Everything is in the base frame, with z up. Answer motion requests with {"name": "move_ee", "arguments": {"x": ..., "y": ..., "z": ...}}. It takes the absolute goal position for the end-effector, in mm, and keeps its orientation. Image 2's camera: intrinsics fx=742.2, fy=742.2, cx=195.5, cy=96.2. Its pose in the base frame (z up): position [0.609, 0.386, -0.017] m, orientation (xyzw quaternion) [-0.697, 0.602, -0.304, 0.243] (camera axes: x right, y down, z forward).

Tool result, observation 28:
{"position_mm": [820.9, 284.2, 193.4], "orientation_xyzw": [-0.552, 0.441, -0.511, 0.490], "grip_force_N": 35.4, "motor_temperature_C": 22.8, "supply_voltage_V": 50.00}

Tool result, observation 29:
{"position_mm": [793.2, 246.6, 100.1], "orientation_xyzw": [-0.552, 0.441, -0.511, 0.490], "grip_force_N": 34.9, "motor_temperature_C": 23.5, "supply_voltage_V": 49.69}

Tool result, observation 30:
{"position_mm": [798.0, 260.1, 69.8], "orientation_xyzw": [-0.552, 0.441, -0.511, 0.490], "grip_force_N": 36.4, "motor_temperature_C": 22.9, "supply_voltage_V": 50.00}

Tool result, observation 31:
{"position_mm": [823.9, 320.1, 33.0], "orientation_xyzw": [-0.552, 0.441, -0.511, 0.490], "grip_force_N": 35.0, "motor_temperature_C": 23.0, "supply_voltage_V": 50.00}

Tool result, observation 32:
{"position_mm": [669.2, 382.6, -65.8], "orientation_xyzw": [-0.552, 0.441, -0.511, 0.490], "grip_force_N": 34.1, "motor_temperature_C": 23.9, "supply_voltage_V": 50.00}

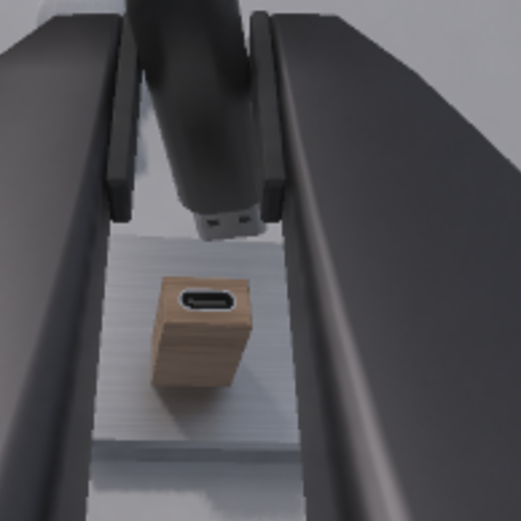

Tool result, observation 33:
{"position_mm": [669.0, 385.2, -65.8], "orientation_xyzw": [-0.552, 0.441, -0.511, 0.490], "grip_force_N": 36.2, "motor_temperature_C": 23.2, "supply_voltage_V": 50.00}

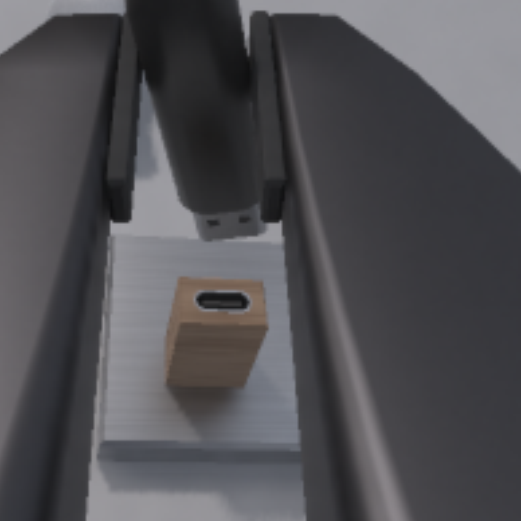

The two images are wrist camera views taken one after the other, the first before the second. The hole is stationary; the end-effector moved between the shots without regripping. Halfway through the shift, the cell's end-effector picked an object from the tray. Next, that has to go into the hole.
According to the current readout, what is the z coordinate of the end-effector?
-65.8

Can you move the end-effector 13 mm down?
{"name": "move_ee", "arguments": {"x": 669.0, "y": 385.2, "z": -78.8}}

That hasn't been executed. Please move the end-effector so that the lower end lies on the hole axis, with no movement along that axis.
{"name": "move_ee", "arguments": {"x": 682.9, "y": 381.1, "z": -65.8}}
